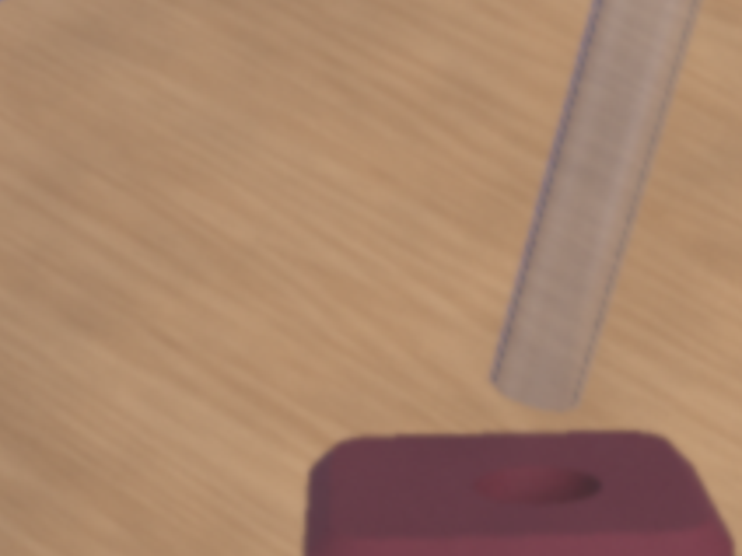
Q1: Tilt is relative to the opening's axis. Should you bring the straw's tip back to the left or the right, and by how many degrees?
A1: The right, 16°

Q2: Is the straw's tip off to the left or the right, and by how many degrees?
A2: The left, 16°

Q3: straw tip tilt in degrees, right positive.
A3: -16

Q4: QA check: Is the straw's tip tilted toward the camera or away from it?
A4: The tip is tilted 7° away from the camera.

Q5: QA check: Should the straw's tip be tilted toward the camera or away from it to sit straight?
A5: The tip should be tilted 7° toward the camera.

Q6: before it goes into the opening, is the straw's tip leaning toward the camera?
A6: no
